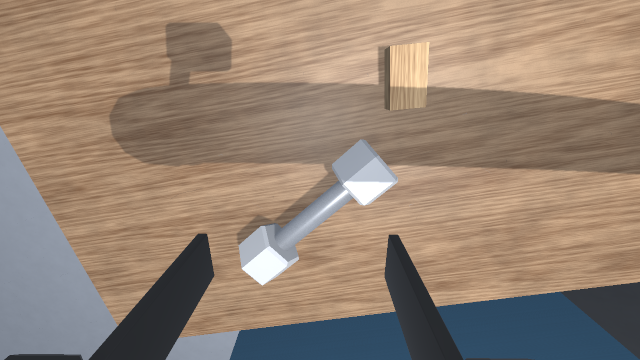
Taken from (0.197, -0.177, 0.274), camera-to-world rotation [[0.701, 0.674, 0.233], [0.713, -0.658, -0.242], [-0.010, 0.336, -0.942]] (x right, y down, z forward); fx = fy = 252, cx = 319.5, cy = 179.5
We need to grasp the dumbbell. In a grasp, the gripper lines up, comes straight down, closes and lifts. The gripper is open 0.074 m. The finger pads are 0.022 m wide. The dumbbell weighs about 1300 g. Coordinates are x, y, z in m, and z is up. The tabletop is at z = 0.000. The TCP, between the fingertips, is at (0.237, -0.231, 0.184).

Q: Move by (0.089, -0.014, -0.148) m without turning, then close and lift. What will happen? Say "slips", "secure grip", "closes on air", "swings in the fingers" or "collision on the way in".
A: closes on air

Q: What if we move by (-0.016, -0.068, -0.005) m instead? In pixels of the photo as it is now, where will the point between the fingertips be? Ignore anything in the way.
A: (180, 310)

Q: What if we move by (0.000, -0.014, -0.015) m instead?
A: (281, 253)
